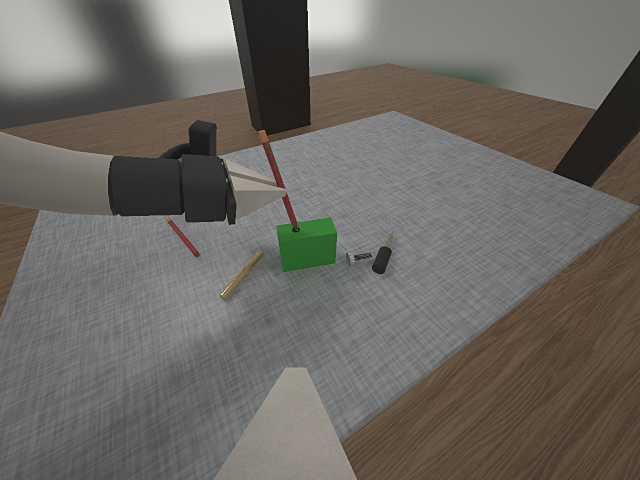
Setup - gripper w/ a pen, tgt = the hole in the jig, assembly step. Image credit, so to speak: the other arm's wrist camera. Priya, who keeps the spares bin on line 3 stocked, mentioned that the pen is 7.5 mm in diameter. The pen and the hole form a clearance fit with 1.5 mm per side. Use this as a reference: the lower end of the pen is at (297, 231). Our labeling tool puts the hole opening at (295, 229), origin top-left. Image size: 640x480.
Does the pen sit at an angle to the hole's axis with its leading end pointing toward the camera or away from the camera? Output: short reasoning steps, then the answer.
If it were straight, the pen would be seen about 47° from end-on
It's seen about 65° from end-on
Its back end leans 65 - 47 = 18° away from the camera, so its leading end points toward the camera
Answer: toward

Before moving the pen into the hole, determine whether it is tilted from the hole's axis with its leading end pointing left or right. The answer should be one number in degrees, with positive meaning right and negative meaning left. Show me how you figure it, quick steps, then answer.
Leading end at (297, 231)
50 mm back along its center line: (283, 193)
If it were straight, that would be at (294, 197)
The difference has a component of 10.2 px left
At about 0.89 px/mm, that's 10.2 / 0.89 = 11.5 mm
Its back end leans asin(11.5 / 50) = 13° that way, so its leading end points right
Answer: +13
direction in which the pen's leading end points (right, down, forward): [0.28, 0.85, 0.44]
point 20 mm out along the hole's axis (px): (294, 217)
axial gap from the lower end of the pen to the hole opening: 0.3 mm
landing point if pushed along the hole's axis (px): (297, 231)
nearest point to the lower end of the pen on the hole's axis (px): (295, 229)
